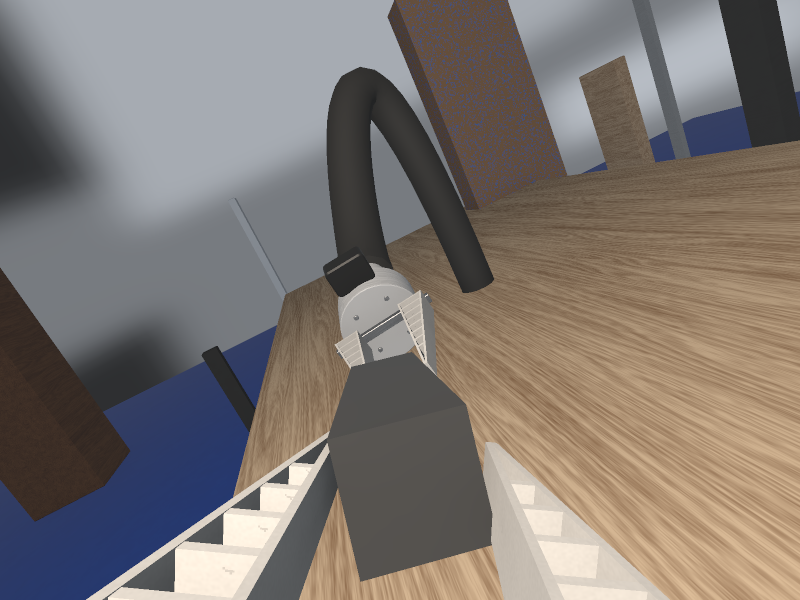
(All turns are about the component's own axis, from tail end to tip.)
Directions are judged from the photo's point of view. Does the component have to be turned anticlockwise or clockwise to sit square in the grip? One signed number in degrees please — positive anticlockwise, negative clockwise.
-17.0
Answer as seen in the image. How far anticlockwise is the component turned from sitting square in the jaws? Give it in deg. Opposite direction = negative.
17.0
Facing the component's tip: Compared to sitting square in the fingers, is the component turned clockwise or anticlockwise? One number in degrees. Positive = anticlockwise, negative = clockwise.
-17.0
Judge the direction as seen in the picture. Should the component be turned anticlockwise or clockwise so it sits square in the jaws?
clockwise
